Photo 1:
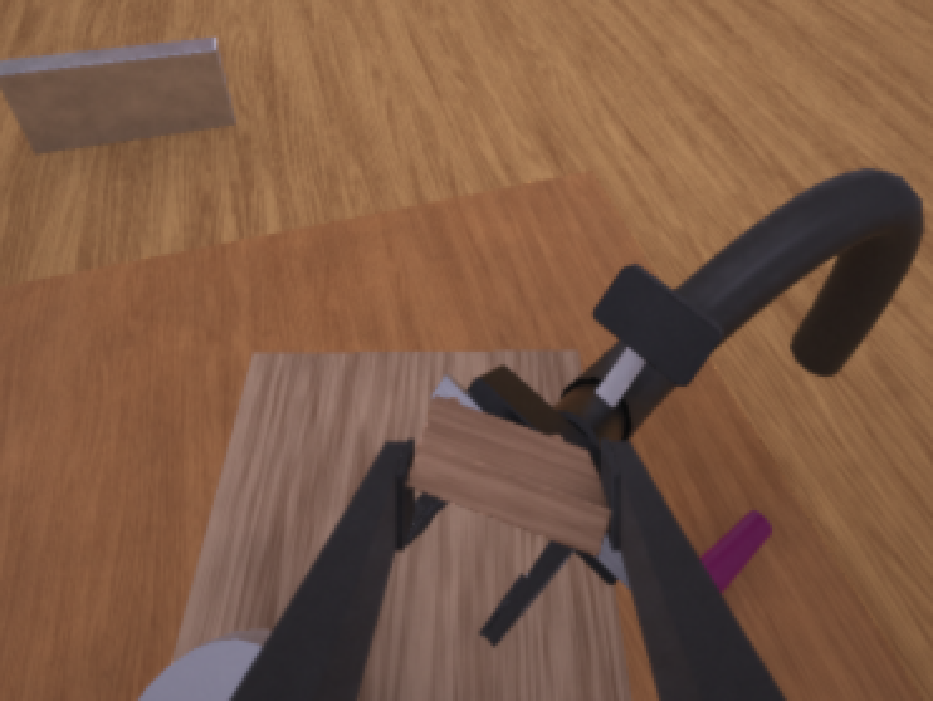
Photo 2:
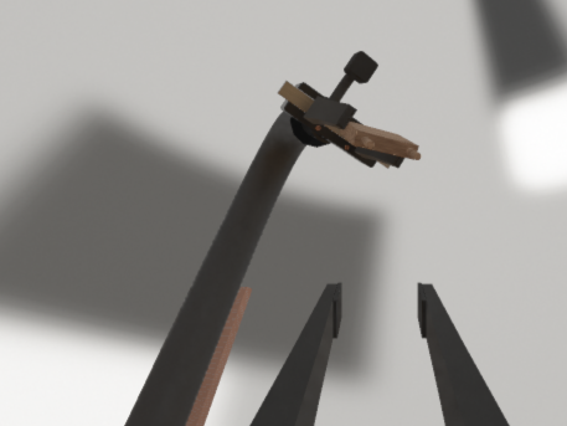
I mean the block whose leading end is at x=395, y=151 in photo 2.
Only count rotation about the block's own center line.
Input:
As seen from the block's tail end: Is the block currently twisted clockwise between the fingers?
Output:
yes
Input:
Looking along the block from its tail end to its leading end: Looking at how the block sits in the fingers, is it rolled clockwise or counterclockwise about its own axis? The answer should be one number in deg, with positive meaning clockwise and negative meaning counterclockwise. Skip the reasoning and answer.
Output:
+20
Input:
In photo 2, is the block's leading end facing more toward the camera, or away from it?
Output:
toward
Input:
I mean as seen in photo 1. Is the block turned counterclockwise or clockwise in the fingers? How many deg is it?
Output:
20° clockwise
